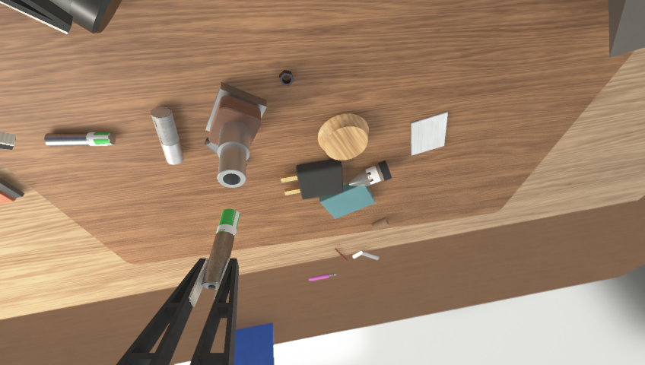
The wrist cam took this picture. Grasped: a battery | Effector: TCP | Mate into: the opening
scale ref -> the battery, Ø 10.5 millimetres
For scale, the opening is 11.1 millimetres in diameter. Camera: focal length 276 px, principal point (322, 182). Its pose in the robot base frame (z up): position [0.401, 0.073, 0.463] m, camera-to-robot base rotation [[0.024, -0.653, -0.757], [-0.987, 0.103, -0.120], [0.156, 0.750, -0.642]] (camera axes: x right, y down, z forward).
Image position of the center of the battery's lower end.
(231, 213)
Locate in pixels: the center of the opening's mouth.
(231, 179)
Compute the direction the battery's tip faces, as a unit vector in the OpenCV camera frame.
[0.00, -0.75, 0.66]
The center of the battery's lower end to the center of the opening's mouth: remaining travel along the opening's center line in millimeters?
25.1 mm
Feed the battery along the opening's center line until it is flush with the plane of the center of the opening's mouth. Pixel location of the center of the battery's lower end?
(233, 182)
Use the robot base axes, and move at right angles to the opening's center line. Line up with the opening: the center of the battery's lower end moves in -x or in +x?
+x
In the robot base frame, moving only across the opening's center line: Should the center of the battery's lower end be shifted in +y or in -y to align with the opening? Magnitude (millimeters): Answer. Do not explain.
+y, 0.4 mm
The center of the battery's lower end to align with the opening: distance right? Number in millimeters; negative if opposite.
-1.2
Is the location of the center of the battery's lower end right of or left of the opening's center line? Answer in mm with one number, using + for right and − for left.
1.2
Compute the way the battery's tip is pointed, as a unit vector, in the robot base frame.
[-0.01, -0.16, -0.99]
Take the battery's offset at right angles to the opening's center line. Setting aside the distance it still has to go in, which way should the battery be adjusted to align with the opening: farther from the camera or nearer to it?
Nearer
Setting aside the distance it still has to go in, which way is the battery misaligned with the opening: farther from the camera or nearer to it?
Farther
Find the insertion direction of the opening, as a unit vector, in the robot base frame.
[0.00, 0.00, -1.00]
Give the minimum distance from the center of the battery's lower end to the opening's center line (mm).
3.0 mm
